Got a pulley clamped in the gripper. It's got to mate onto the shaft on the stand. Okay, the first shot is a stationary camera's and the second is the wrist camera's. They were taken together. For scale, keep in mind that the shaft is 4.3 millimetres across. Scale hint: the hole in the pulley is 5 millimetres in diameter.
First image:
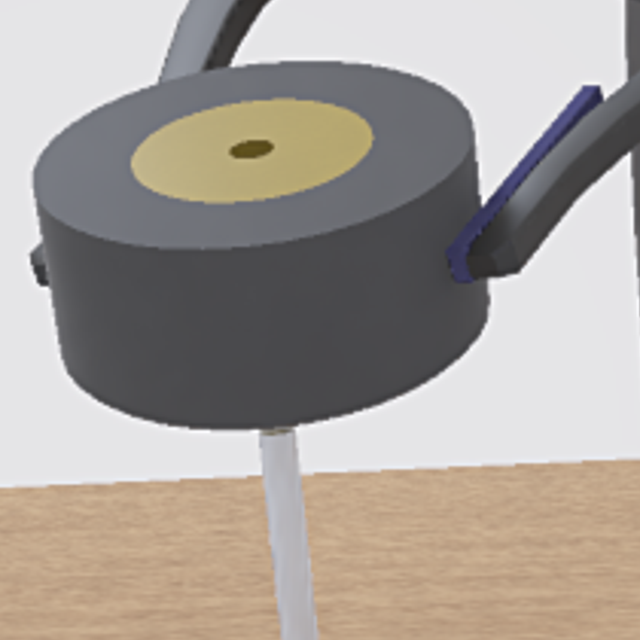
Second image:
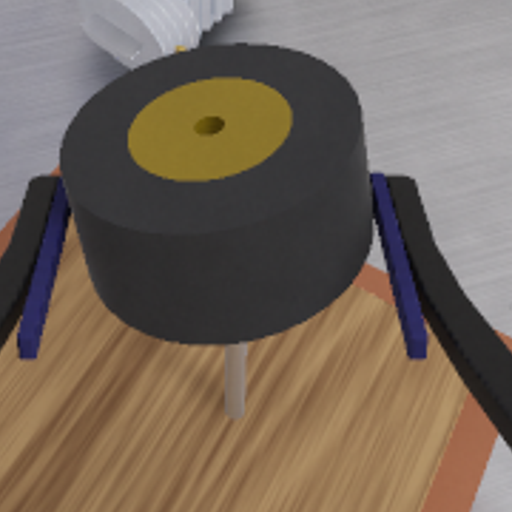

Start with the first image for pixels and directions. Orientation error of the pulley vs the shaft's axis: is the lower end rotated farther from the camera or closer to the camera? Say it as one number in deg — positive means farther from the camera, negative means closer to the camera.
18
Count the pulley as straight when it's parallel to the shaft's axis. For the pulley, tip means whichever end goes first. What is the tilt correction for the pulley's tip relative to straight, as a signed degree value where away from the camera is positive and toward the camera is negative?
-18°
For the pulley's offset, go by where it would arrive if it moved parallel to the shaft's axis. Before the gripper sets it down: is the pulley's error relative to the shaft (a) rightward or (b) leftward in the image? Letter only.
a
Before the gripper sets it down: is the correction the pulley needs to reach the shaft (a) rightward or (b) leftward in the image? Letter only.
b
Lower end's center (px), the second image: (230, 231)
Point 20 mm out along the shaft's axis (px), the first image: (257, 252)
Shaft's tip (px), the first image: (276, 427)
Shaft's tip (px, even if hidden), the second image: (237, 269)
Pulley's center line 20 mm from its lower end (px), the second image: (211, 135)
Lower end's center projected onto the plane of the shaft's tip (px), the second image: (229, 268)
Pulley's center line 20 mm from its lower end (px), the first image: (253, 165)
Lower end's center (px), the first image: (274, 327)
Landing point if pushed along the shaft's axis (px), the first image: (285, 428)
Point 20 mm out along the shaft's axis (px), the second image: (238, 203)
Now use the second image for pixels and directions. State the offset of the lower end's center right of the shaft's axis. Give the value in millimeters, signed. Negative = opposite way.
-1.3
